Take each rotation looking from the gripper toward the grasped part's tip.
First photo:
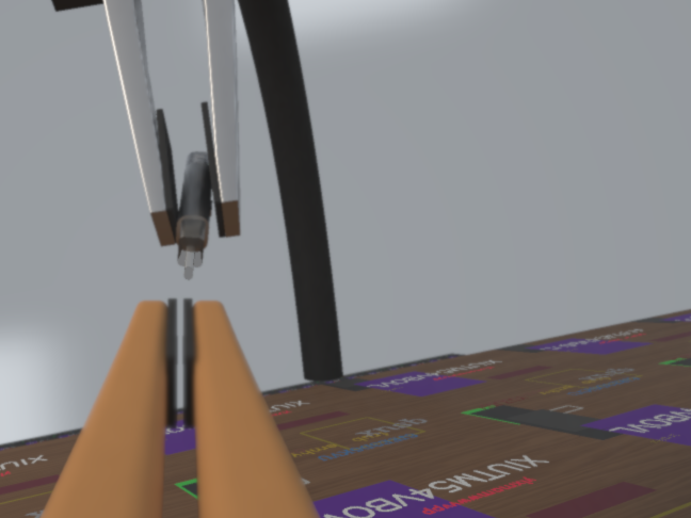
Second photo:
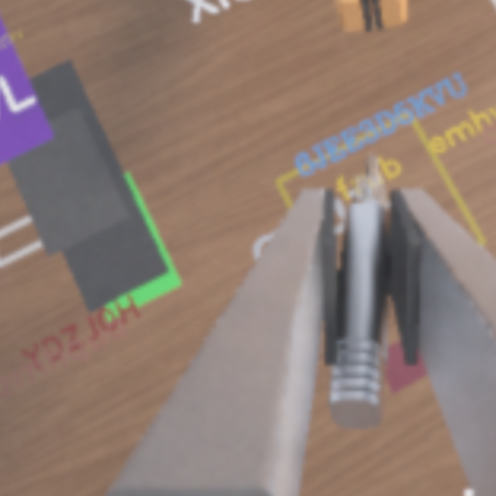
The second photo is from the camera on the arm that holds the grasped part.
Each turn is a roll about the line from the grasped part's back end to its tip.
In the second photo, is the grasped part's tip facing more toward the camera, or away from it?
Away

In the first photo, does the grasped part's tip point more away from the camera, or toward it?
Toward

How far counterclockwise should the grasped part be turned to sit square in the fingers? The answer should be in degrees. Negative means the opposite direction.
-11
